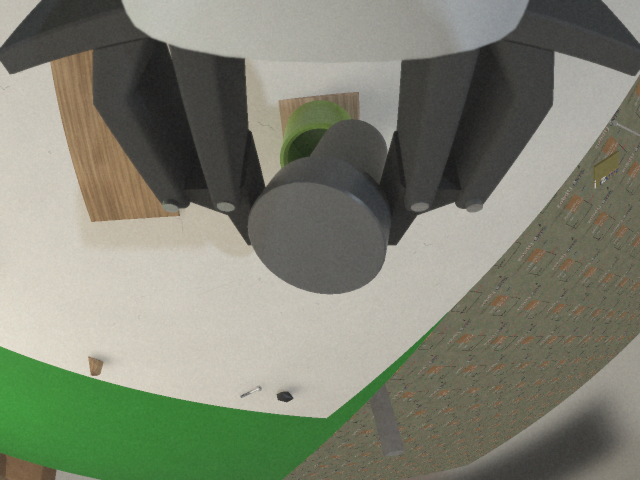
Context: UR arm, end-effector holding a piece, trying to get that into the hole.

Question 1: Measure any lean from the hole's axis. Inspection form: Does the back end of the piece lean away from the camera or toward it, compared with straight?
The back end leans 3° toward the camera.

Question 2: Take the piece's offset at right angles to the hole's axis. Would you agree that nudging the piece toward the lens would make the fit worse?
Yes

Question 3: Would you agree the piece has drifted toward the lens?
Yes
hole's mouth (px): (320, 160)
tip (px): (353, 150)
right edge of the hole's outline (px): (353, 157)
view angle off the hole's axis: 27 degrees
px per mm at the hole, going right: 2.3
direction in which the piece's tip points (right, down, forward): [0.25, -0.60, 0.76]
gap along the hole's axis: 10 mm
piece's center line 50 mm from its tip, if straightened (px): (367, 225)
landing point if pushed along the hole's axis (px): (351, 140)
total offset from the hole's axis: 17 mm
